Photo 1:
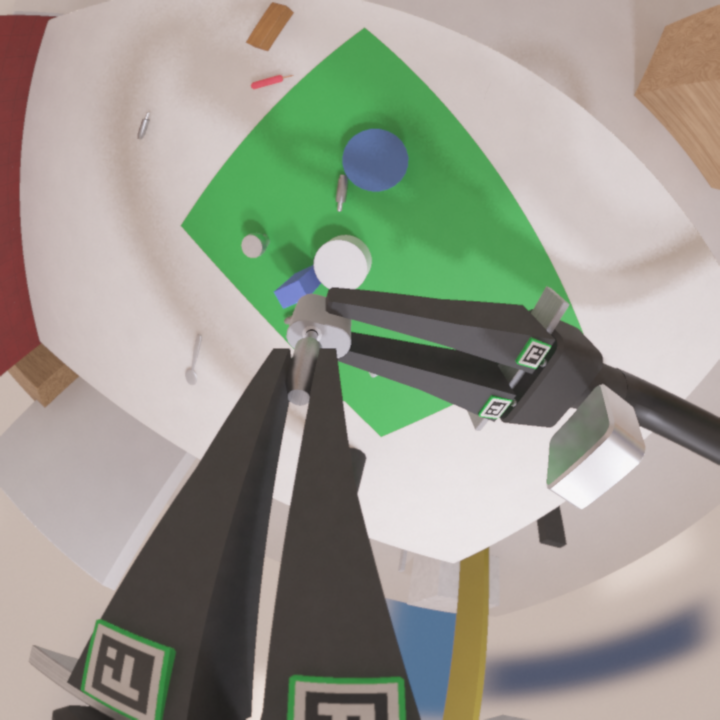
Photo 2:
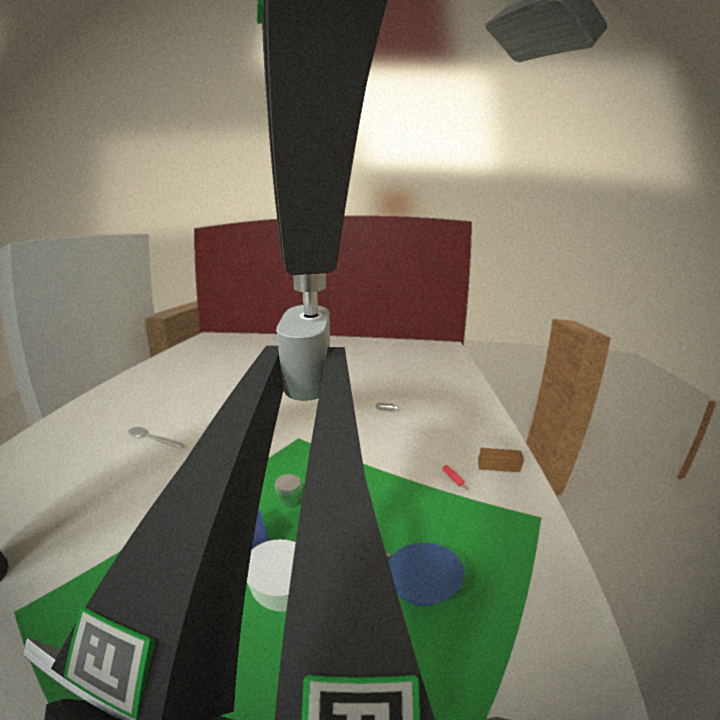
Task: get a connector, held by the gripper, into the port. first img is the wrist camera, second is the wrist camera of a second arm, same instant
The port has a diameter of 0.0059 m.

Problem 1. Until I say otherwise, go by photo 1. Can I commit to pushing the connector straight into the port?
Yes. It's lined up and straight, so push it straight in.
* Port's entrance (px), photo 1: (312, 334)
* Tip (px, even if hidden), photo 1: (311, 335)
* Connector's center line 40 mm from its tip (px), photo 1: (299, 395)
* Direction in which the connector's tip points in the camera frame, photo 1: [-0.01, -0.60, 0.80]
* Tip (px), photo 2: (310, 314)
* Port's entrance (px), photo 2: (311, 315)
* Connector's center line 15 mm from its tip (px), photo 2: (309, 276)
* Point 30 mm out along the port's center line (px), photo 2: (308, 237)
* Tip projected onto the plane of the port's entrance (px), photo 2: (310, 315)
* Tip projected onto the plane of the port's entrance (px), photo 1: (312, 334)
